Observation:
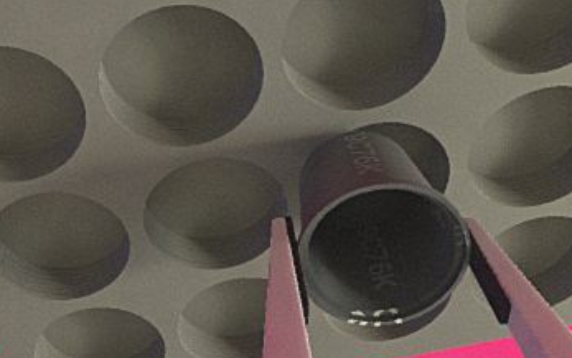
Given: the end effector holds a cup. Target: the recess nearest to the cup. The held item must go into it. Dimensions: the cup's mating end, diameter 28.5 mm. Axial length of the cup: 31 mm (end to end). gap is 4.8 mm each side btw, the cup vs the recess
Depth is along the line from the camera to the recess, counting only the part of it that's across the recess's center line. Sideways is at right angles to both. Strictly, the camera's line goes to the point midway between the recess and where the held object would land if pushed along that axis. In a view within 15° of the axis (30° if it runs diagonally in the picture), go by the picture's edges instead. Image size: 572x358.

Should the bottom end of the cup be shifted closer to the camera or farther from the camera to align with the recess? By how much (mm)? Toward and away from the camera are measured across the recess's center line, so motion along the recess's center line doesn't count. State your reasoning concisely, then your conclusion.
Leading end at [355, 181], recess at [377, 183]
Gap along the axis ≈ 3.7 mm
Pushed straight in, it lands at [351, 172]
Its miss has a component of 18.9 px closer to the camera
Scale that way ≈ 2.98 px/mm
Offset = 18.9 / 2.98 = 6.3 mm
Answer: Farther, 6.3 mm
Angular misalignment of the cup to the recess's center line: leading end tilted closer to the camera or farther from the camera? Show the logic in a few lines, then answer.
Leading end at [355, 181]
30 mm back along its center line: [382, 255]
If it were straight, that would be at [390, 267]
The difference has a component of 13.7 px closer to the camera
At about 3.28 px/mm, that's 13.7 / 3.28 = 4.2 mm
Its rear end leans asin(4.2 / 30) = 8° that way, so its leading end points farther from the camera
Answer: Farther
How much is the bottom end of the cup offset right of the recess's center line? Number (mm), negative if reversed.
-4.8
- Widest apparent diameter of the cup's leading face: 115 px
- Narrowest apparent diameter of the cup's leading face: 96 px
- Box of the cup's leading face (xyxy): [298, 131, 412, 229]
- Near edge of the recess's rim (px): [354, 129]
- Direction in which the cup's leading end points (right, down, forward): [0.00, -0.42, 0.91]
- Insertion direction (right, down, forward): [-0.07, -0.52, 0.85]
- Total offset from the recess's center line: 8.0 mm
